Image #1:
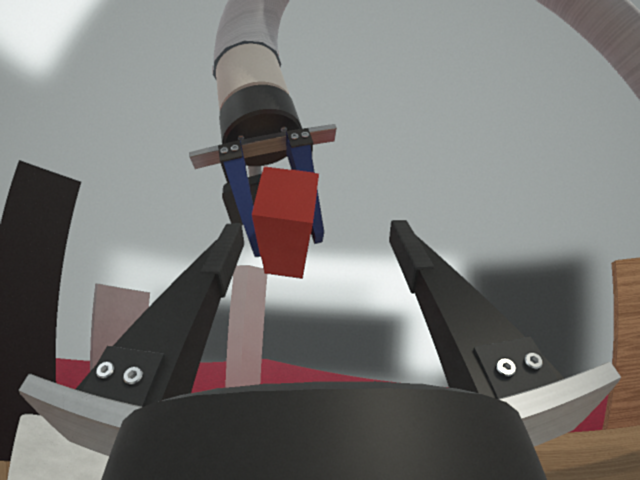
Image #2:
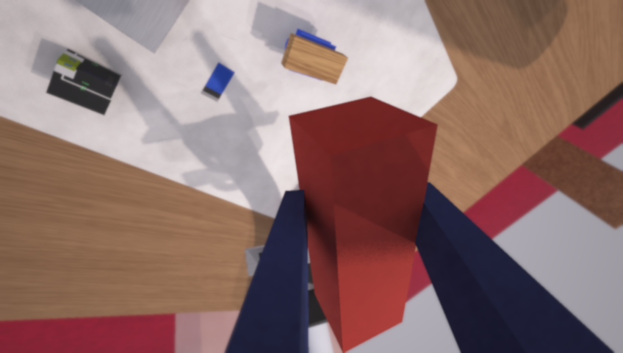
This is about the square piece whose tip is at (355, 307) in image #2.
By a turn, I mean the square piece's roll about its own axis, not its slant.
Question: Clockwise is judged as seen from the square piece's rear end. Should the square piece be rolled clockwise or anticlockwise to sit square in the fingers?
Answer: Clockwise

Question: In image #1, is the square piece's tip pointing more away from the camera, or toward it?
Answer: Toward
